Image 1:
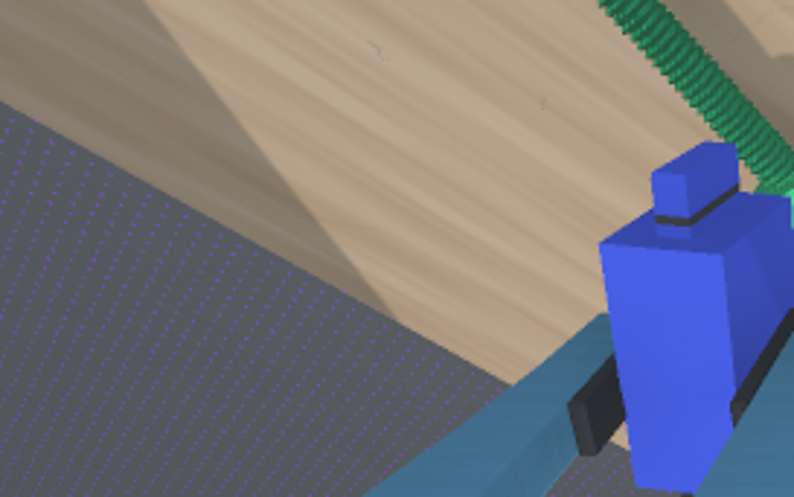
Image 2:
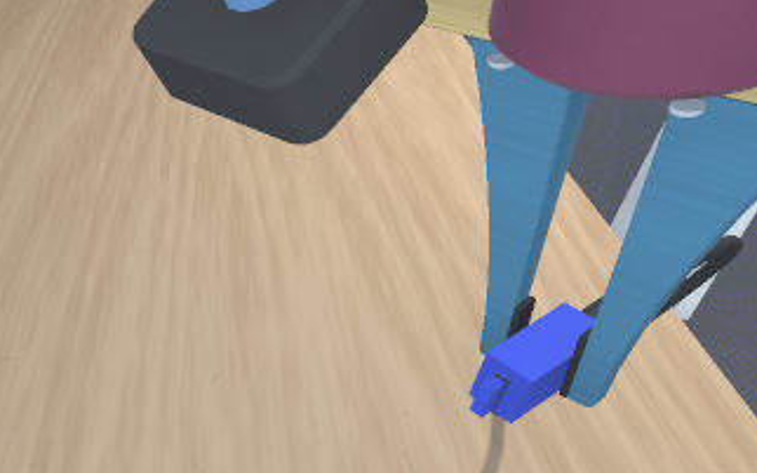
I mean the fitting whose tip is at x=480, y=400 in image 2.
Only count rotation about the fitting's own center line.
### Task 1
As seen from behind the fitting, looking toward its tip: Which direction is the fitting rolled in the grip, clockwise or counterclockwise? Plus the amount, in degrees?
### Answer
Counterclockwise, 6°
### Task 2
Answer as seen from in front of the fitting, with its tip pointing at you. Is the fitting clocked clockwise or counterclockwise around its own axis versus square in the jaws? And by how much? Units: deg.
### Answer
Clockwise, 6°
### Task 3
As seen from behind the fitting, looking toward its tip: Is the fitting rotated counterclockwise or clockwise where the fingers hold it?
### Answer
Counterclockwise
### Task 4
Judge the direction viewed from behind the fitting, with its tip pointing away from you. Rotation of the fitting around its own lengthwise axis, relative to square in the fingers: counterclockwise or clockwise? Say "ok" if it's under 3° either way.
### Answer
Counterclockwise
